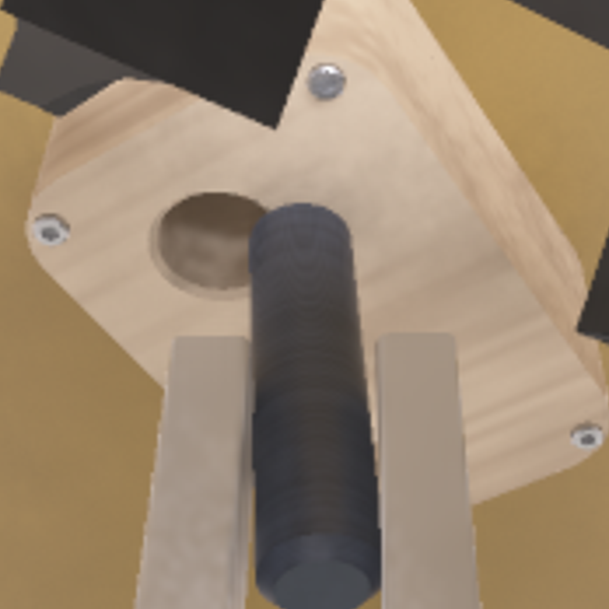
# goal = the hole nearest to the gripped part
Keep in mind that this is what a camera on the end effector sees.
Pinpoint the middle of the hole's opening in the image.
(219, 247)
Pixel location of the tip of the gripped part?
(299, 234)
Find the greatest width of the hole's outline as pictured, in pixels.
126 px
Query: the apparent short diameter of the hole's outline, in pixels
97 px
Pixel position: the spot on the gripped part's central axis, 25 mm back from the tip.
(308, 372)
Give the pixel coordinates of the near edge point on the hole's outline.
(221, 197)
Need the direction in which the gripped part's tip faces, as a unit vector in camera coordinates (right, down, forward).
[-0.06, -0.66, 0.75]
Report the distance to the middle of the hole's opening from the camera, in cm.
17.7 cm
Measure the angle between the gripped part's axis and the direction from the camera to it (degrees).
39°
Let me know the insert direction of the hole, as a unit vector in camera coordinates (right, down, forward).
[0.00, -0.65, 0.76]
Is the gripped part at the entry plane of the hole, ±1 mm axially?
yes
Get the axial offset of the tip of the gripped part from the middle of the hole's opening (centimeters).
0.04 cm
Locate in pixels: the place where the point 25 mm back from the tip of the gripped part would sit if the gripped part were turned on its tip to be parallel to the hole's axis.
(294, 371)
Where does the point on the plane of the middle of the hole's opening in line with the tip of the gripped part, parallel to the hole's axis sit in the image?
(299, 232)
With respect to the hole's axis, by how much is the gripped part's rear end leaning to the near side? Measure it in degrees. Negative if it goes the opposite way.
0
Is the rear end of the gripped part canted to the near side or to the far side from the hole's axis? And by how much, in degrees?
0°
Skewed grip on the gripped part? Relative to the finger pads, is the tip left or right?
left
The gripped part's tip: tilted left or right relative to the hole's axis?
left
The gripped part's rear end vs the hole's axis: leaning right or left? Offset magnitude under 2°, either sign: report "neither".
right
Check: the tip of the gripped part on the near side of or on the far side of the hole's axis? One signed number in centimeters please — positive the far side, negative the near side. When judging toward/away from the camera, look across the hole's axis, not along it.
-0.35
